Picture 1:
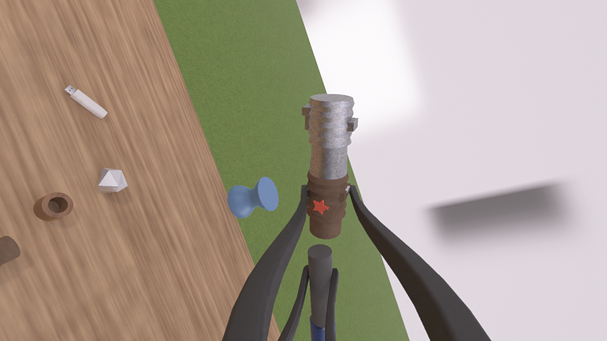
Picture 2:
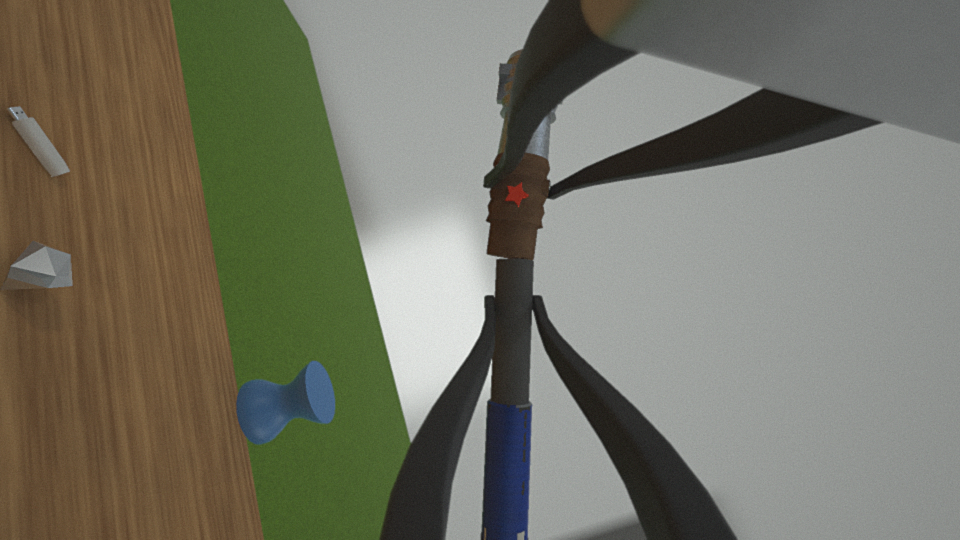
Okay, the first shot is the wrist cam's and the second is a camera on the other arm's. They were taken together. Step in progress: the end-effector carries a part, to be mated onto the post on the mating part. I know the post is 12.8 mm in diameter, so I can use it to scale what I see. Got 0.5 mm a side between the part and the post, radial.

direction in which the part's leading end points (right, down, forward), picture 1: [-0.01, 0.91, 0.42]
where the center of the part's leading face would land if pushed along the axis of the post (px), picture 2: (509, 265)
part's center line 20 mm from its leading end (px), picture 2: (516, 204)
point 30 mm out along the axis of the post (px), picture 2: (518, 173)
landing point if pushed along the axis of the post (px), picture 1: (325, 233)

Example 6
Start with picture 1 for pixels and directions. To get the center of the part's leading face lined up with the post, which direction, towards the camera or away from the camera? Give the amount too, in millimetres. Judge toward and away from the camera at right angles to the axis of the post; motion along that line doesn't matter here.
16.2 mm towards

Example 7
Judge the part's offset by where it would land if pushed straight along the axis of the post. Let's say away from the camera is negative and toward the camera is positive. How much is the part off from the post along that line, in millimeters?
-16.2 mm

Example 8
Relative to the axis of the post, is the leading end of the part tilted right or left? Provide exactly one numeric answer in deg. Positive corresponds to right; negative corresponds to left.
-4

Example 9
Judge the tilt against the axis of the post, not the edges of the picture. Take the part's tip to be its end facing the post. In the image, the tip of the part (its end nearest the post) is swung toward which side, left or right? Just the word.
left

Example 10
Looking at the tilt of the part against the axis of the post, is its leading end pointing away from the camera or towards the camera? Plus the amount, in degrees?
4° away
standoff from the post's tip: 3.0 mm
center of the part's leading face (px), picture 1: (325, 229)
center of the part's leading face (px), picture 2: (509, 257)
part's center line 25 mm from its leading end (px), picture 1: (327, 191)
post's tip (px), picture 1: (319, 251)
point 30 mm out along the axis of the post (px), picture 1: (317, 200)
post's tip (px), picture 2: (514, 260)
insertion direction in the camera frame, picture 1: [0.05, 0.94, 0.35]
